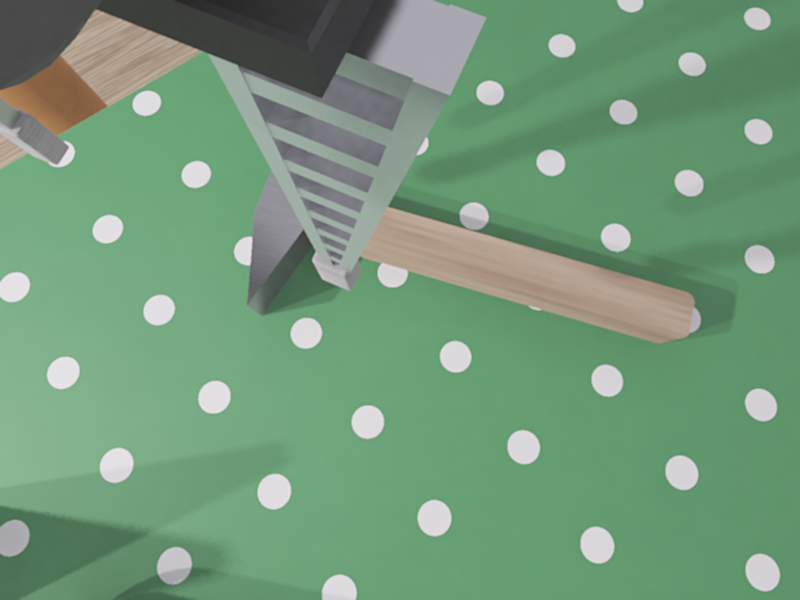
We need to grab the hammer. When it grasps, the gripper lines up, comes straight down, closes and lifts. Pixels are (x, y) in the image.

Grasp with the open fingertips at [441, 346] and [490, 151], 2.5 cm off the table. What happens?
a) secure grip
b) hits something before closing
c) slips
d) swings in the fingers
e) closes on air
e
